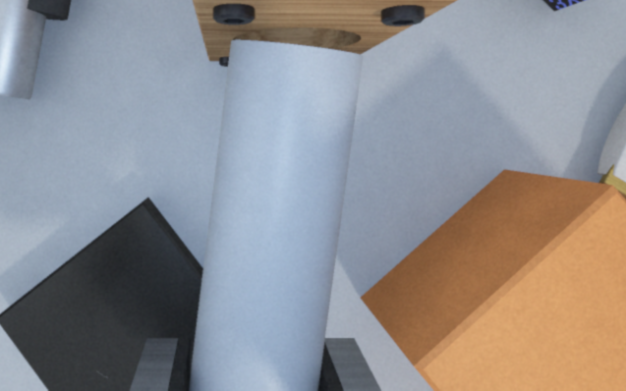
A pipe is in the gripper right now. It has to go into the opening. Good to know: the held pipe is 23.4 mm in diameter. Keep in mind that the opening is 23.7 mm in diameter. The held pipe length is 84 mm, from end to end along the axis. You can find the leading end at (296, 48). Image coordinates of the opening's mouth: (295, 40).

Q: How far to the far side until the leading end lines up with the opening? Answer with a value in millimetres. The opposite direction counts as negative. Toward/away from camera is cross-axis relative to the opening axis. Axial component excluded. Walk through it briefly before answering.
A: Leading end at (296, 48), opening at (295, 40)
Gap along the axis ≈ 2.2 mm
Pushed straight in, it lands at (296, 36)
Its miss has a component of 4.0 px to the near side
Scale that way ≈ 1.02 px/mm
Offset = 4.0 / 1.02 = 3.9 mm
So: 3.9
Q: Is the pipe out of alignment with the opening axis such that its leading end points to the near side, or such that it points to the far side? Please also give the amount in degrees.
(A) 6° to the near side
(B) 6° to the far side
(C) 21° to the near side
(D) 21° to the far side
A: A
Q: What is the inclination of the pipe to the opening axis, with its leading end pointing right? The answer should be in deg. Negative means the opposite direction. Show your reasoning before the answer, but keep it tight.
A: Leading end at (296, 48)
50 mm back along its center line: (261, 319)
If it were straight, that would be at (297, 339)
The difference has a component of 37.6 px left
At about 5.68 px/mm, that's 37.6 / 5.68 = 6.6 mm
Its back end leans asin(6.6 / 50) = 8° that way, so its leading end points right
So: 8
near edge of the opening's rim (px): (295, 27)
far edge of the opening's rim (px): (295, 51)
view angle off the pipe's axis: 87°
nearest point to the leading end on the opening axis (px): (295, 52)
